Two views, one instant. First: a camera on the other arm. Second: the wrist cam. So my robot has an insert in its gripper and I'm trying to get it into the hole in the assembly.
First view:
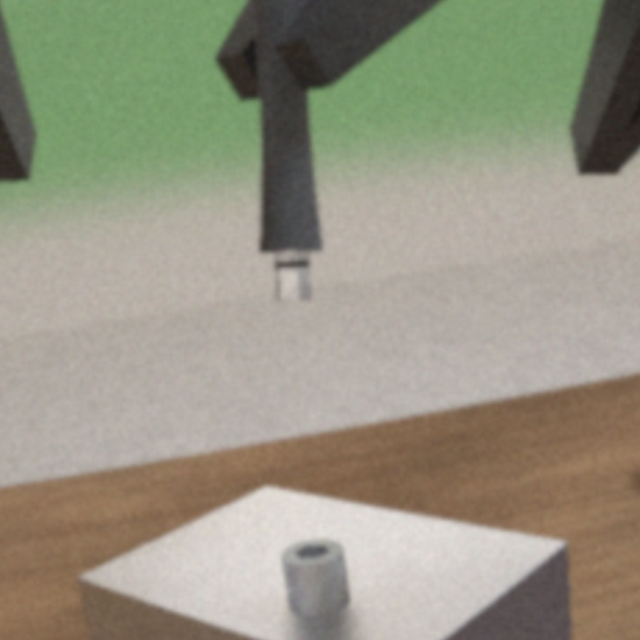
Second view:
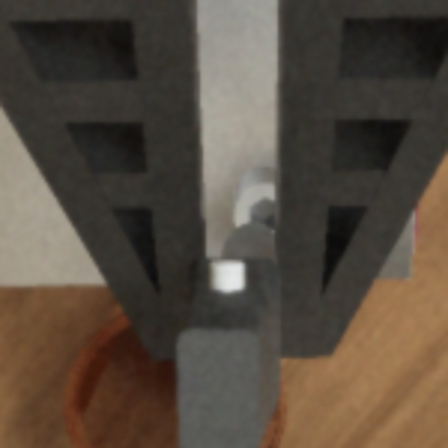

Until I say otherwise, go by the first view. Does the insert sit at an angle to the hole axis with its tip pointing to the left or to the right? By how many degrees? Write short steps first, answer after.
Tip at [293, 300]
30 mm back along its center line: [280, 22]
If it were straight, that would be at [256, 14]
The difference has a component of 24.2 px to the right
At about 9.57 px/mm, that's 24.2 / 9.57 = 2.5 mm
Its back end leans asin(2.5 / 30) = 5° that way, so its tip points to the left
Answer: 5° left

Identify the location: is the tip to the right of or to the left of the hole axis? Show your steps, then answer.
Tip at [293, 300], hole at [312, 551]
Gap along the axis ≈ 26.5 mm
Pushed straight in, it lands at [325, 533]
Its miss has a component of 14.8 px to the right
Scale that way ≈ 9.15 px/mm
Offset = 14.8 / 9.15 = 1.6 mm
Answer: right

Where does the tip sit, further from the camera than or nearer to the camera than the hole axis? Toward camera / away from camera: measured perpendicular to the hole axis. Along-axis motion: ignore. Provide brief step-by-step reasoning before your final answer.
The first view: tip at [293, 300], hole at [312, 551]
The second view: tip at [256, 258], hole at [266, 215]
Let g be the gap along the axis, d the offset away from the first view's camera, and s the offset to the right in the first view
s ≈ 1.6 mm
In the first view it looks 26.1 mm out along the axis: 0.92 g + 0.4 d = 26.1
In the second view it looks 3.6 mm out along the axis: 0.3 g - 0.76 d - 0.57 s = 3.6
Solving: g = 26.4 mm, d = 4.5 mm
Answer: further

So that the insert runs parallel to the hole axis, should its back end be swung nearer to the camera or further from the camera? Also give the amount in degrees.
11° nearer
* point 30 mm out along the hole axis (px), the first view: [274, 276]
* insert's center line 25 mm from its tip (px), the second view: [243, 305]
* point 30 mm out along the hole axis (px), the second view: [279, 318]
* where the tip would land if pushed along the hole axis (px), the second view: [247, 175]
